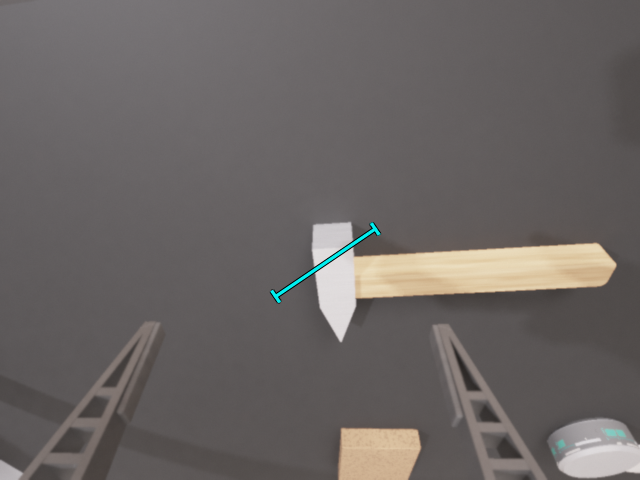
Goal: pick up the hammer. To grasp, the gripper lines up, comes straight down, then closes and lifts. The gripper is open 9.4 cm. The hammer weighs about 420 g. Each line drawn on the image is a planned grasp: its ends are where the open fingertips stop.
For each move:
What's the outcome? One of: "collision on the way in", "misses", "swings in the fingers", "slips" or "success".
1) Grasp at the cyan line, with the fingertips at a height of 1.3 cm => swings in the fingers
